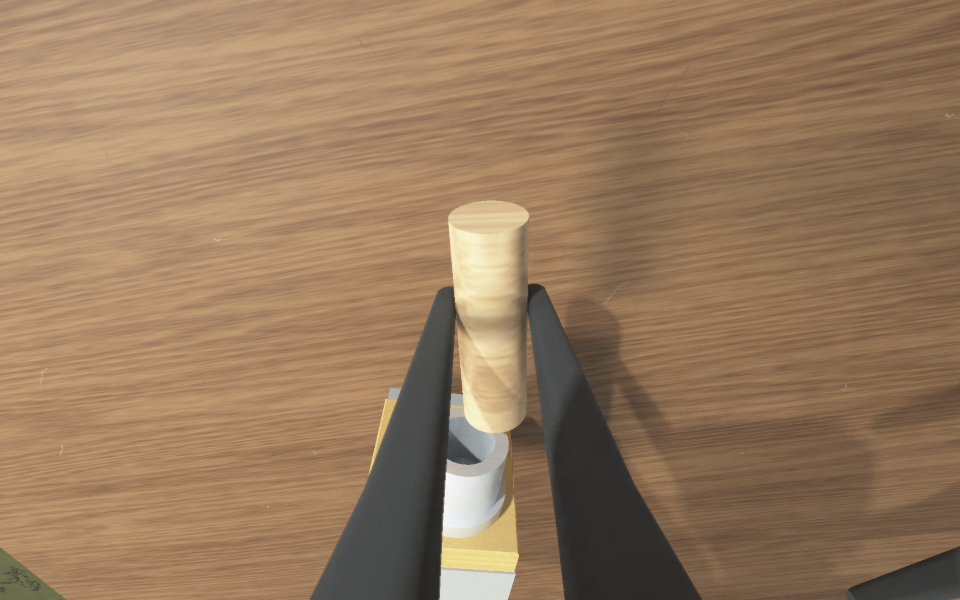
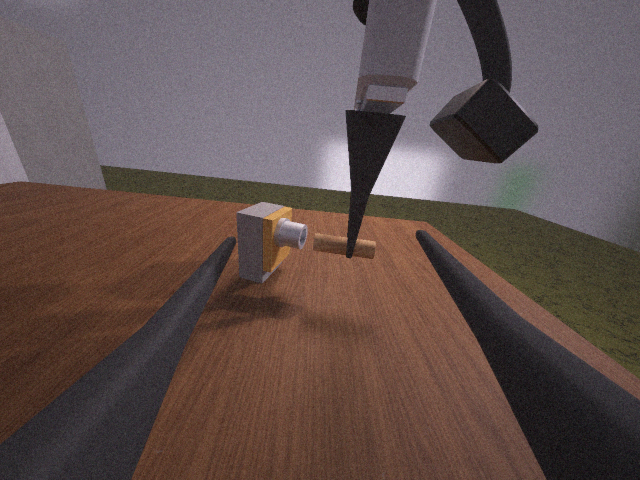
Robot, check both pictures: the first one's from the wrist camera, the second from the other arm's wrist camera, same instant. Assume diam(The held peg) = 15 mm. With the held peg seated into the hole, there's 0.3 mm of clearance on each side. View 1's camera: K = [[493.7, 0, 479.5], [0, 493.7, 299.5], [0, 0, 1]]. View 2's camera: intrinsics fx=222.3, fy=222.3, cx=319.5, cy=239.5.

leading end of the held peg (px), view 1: [495, 409]
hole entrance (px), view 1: [465, 439]
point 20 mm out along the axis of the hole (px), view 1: [474, 381]
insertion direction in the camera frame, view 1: [-0.12, 0.83, 0.54]
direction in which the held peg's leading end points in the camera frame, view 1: [0.04, 0.83, 0.55]
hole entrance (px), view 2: [303, 237]
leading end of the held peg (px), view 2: [314, 241]
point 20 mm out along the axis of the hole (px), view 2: [324, 241]
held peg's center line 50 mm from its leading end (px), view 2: [373, 250]
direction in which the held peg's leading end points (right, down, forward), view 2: [-0.99, -0.14, 0.07]
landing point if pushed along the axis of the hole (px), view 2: [300, 238]
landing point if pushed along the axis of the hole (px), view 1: [488, 443]
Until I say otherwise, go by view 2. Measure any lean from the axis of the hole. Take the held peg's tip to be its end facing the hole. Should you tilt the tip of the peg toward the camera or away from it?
away
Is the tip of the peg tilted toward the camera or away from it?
toward
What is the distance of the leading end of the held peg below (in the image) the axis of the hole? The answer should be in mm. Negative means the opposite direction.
1.9
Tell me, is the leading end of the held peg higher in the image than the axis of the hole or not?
no
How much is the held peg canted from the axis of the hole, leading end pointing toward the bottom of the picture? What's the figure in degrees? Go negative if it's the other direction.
4
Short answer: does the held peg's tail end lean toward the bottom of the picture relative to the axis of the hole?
no
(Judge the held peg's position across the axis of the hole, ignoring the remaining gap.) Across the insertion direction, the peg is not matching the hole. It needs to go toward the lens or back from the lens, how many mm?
Back from the lens, 5.6 mm.
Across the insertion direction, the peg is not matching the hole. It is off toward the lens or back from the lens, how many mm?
Toward the lens, 5.6 mm.
